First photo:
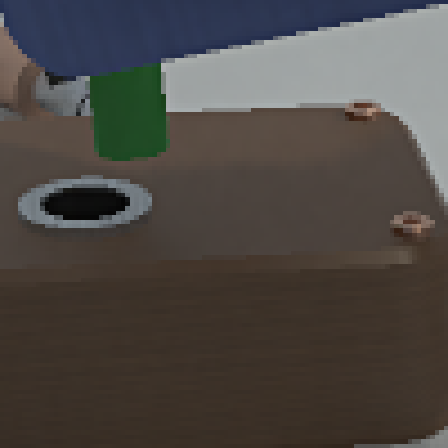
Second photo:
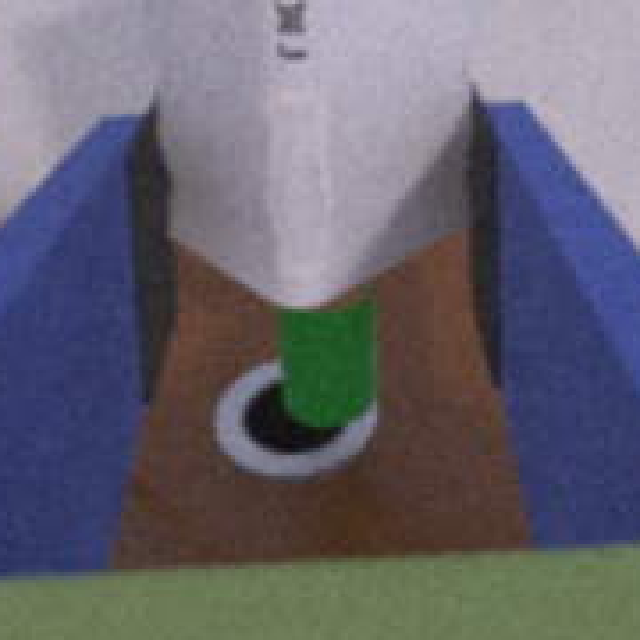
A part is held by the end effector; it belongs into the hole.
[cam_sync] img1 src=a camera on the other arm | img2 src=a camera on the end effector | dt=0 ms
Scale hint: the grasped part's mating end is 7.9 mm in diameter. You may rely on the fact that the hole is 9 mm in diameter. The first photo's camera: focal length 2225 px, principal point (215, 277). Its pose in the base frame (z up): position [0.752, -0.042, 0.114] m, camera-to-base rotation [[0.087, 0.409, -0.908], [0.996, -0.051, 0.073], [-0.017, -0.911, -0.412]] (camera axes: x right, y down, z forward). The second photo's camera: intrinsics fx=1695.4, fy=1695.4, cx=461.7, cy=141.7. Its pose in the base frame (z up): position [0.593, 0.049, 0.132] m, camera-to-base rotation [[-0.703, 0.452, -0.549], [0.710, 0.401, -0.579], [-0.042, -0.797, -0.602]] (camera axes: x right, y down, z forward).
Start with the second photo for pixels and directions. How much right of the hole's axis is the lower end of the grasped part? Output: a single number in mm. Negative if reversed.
+3.1

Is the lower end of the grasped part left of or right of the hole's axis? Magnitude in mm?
Right, 3.1 mm

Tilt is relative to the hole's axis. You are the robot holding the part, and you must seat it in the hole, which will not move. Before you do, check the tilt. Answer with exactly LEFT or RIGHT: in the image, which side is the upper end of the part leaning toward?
RIGHT

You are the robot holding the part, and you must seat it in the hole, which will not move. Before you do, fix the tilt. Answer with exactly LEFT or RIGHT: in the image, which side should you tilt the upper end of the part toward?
LEFT

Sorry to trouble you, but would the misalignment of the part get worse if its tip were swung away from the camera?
No

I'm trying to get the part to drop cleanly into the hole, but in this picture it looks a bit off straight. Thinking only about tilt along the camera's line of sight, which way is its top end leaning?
Away from the camera

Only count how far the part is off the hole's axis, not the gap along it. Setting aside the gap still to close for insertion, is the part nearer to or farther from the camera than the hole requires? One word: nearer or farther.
nearer

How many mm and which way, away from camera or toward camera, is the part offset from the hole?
4.3 mm toward the camera.
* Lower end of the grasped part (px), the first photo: (132, 151)
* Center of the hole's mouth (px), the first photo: (85, 202)
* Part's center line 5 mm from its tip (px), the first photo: (128, 105)
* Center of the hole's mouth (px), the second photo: (296, 414)
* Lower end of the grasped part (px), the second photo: (330, 398)
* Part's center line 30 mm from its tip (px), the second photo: (315, 82)
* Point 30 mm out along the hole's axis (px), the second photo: (257, 142)
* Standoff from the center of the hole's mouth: 5.6 mm
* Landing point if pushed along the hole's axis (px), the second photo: (336, 444)
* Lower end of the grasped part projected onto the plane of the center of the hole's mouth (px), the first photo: (134, 200)
